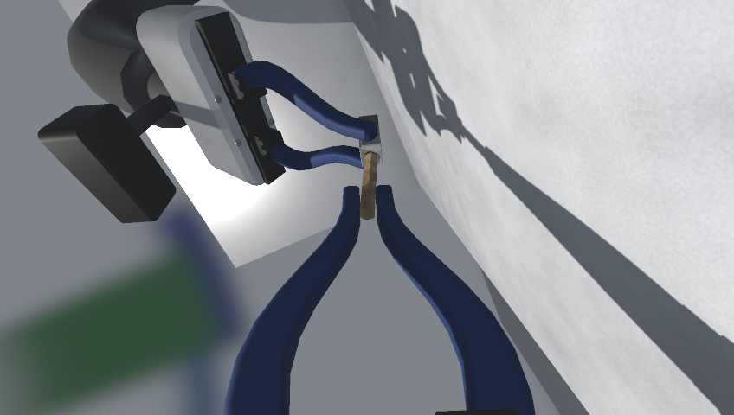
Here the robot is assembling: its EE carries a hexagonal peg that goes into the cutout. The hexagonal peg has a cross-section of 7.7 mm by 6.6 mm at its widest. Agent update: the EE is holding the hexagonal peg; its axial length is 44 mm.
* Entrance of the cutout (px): (371, 156)
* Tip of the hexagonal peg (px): (371, 158)
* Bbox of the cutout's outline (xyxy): [364, 150, 377, 162]
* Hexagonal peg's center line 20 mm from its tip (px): (369, 180)
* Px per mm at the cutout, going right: 1.8
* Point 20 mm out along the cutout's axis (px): (372, 178)
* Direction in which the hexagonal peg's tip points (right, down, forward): [0.06, -0.68, 0.73]
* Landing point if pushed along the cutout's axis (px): (371, 156)
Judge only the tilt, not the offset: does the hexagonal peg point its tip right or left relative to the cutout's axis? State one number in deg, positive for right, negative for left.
+4.7
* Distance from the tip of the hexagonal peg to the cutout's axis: 0.2 mm
